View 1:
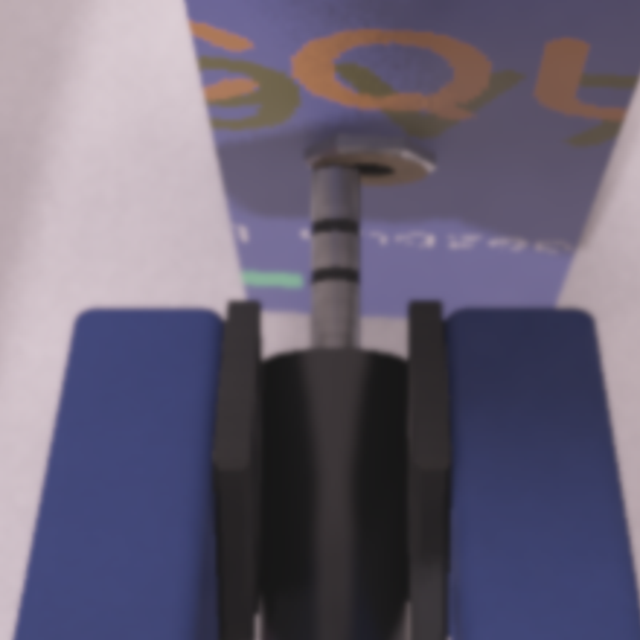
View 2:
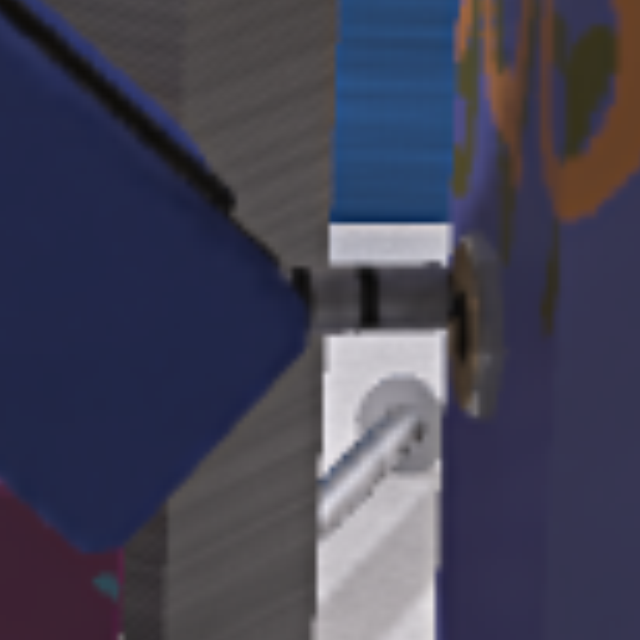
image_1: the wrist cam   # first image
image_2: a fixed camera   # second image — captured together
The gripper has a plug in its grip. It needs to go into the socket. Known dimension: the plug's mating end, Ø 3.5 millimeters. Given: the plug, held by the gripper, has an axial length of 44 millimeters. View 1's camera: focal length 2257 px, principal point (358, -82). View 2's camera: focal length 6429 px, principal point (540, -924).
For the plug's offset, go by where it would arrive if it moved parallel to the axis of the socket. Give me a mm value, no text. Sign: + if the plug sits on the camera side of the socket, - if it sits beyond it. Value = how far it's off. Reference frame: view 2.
-2.1
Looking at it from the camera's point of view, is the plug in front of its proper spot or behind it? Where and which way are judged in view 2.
behind
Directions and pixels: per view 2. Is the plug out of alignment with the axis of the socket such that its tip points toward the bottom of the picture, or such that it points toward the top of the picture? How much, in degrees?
1° up
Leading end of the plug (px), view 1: (336, 167)
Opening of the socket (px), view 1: (369, 169)
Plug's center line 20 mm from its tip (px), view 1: (334, 449)
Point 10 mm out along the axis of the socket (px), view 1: (363, 306)
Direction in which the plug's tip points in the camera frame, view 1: [0.00, -0.93, 0.38]
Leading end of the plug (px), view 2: (451, 296)
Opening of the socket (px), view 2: (463, 326)
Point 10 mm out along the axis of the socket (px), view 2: (271, 329)
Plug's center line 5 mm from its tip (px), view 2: (357, 299)
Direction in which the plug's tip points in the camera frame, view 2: [0.97, 0.01, 0.24]
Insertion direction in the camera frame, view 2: [0.98, 0.02, 0.19]
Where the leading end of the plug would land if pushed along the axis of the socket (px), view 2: (455, 295)
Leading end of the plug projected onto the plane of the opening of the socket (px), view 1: (336, 164)
